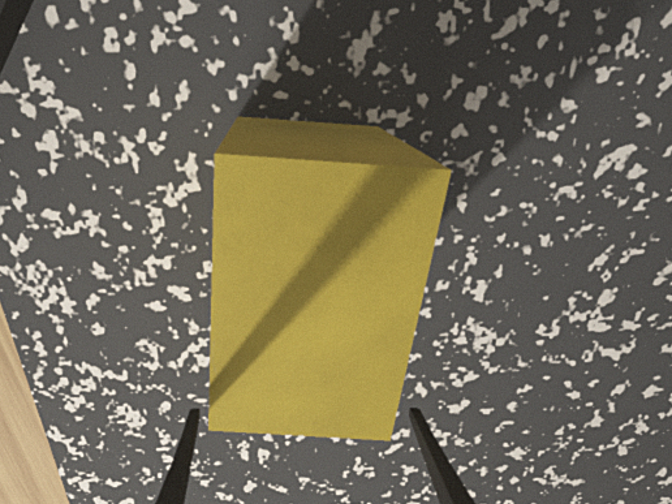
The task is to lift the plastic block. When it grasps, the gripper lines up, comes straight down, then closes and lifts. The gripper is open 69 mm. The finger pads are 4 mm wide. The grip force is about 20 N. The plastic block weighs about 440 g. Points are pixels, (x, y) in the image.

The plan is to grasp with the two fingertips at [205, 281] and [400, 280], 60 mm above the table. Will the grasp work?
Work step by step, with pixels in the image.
Way in: clear.
The fingers overlap it by 28 mm from their tips.
Width at the pads: 61 mm
Once gripped, the pads press on it about 5° from head-on.
Weight: about 440 g
Center of mass: [304, 258], 3 mm horizontally from the middle of where it's gripped
The pads can hold that.
Answer: Yes
